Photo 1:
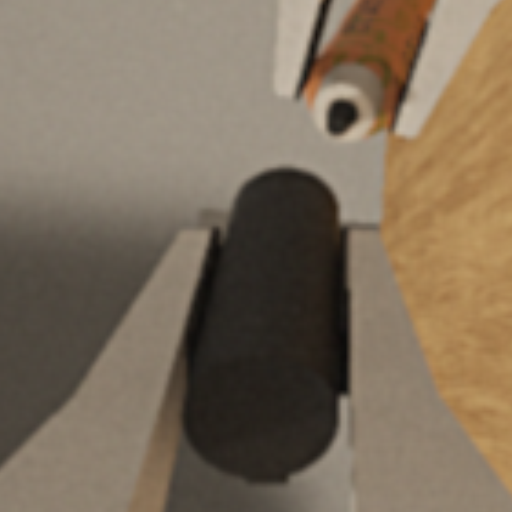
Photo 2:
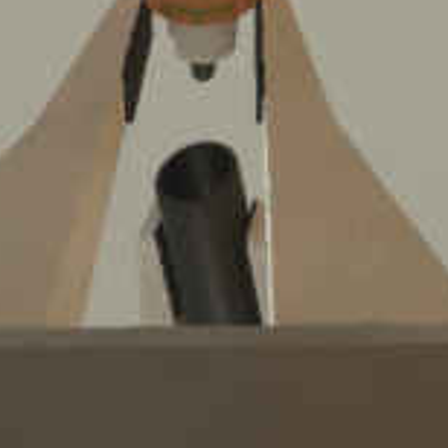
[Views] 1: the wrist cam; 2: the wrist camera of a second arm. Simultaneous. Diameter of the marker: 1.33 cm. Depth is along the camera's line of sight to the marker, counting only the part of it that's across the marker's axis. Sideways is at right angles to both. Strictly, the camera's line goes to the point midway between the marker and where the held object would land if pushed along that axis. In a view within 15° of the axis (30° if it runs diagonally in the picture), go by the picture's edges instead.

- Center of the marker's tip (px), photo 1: (335, 127)
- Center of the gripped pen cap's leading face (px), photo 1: (286, 214)
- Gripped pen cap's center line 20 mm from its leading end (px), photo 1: (276, 298)
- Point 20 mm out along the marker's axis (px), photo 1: (310, 181)
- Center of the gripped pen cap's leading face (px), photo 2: (196, 171)
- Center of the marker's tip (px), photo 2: (203, 74)
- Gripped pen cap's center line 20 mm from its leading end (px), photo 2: (215, 255)
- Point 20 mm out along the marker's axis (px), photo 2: (203, 166)
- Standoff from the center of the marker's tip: 25 mm
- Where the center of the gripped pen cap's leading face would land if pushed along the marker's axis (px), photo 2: (195, 61)
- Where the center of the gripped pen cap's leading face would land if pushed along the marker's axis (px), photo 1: (321, 142)
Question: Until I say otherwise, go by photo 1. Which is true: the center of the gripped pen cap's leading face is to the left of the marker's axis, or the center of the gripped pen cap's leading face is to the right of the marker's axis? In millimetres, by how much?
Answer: 1 mm left
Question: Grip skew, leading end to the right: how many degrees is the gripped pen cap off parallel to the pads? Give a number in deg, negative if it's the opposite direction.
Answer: 0
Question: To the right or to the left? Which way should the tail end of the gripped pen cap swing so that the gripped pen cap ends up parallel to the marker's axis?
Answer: Left
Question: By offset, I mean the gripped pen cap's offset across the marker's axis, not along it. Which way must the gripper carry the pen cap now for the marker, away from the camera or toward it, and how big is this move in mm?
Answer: Toward the camera, 4 mm.
